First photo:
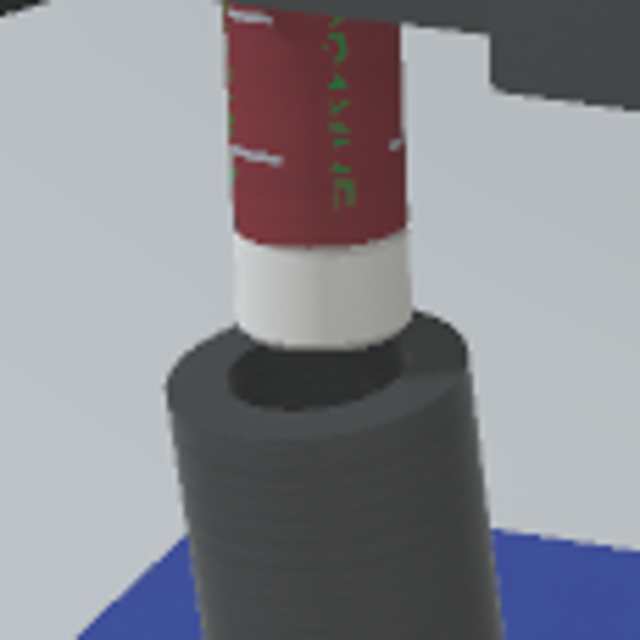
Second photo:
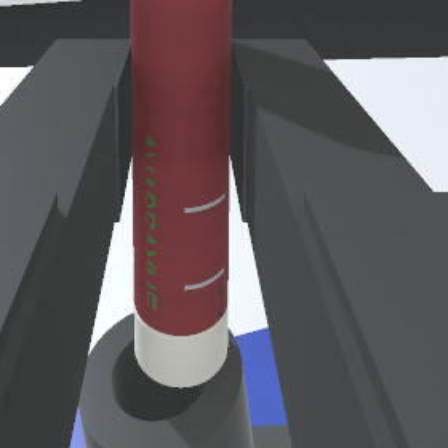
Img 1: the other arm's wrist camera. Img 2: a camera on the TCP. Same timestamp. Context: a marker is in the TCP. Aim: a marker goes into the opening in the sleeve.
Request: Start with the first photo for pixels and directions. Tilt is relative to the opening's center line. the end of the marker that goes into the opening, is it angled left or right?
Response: left

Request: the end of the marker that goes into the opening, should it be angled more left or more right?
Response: right

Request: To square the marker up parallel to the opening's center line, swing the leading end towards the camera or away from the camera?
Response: away

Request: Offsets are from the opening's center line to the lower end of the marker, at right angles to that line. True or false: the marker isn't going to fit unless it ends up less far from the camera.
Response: True
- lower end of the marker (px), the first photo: (325, 326)
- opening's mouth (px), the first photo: (316, 368)
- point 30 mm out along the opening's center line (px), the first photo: (277, 88)
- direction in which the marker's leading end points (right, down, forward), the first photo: [0.04, 0.99, 0.15]
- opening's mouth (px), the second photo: (160, 369)
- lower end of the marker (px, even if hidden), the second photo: (181, 347)
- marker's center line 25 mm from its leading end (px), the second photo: (181, 225)
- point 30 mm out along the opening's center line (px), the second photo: (137, 222)
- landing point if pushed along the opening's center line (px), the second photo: (182, 358)
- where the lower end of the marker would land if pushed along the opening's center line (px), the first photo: (328, 348)

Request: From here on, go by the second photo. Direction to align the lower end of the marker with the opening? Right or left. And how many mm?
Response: 4.4 mm left
